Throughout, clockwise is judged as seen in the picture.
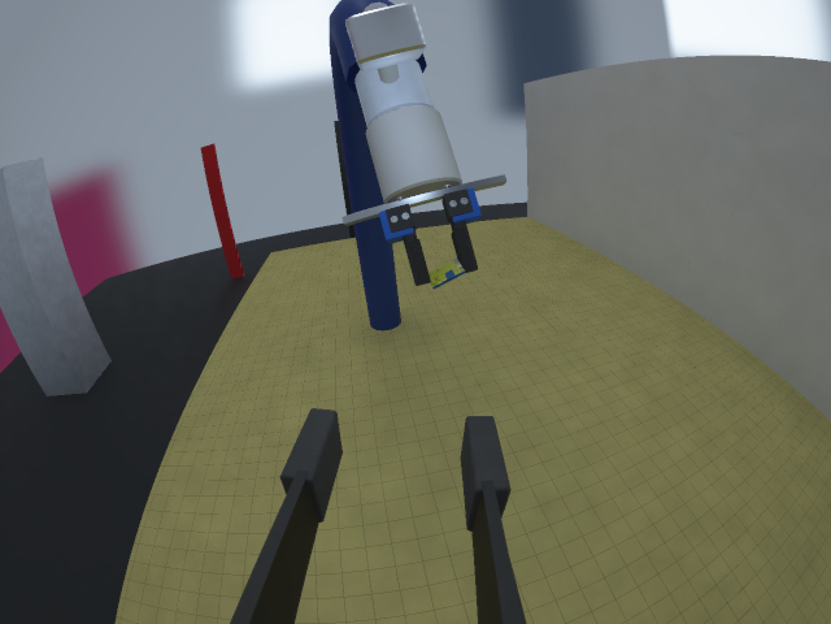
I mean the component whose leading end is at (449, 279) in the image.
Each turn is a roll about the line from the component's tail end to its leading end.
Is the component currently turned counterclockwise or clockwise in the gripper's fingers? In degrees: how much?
Counterclockwise, 14°

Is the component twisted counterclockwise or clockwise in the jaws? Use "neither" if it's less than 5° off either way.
Counterclockwise
